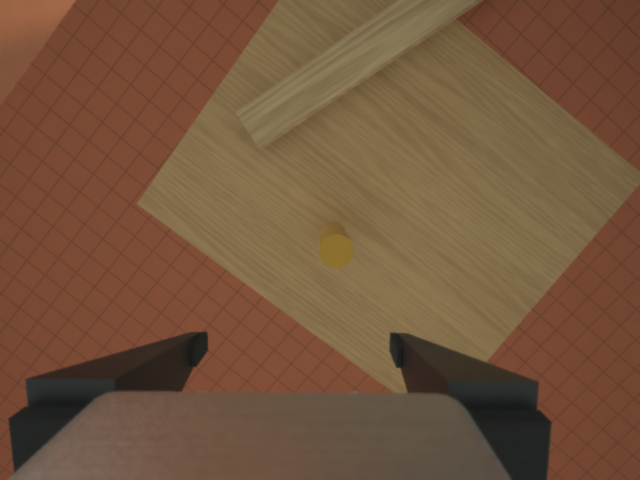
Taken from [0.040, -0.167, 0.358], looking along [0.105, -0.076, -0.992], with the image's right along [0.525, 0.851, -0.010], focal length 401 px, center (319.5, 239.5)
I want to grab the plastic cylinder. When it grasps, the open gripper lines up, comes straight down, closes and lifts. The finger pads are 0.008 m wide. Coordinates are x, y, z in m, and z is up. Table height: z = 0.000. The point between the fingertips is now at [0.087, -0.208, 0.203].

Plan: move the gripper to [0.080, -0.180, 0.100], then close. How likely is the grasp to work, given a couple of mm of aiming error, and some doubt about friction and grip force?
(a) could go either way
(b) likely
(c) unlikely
b

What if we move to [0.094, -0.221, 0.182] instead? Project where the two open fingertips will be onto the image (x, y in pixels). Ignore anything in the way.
[205, 351] and [364, 352]

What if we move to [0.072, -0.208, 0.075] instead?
[247, 255] and [349, 256]

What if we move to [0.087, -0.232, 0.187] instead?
[173, 354] and [336, 355]

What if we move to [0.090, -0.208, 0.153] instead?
[238, 309] and [377, 310]

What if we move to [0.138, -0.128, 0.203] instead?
[442, 345] and [625, 346]

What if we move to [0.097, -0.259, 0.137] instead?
[176, 355] and [303, 356]

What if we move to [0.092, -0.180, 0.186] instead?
[278, 303] and [443, 304]

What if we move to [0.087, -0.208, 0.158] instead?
[233, 307] and [375, 308]
